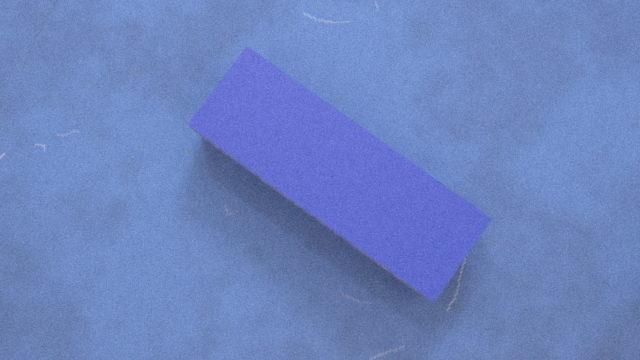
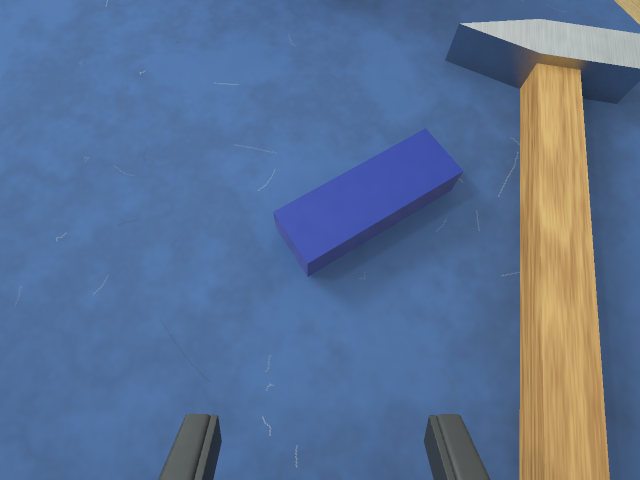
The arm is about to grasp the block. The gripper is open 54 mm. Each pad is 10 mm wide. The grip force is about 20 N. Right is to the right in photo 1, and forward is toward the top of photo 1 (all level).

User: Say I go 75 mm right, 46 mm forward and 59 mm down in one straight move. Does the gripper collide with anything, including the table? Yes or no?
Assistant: Yes
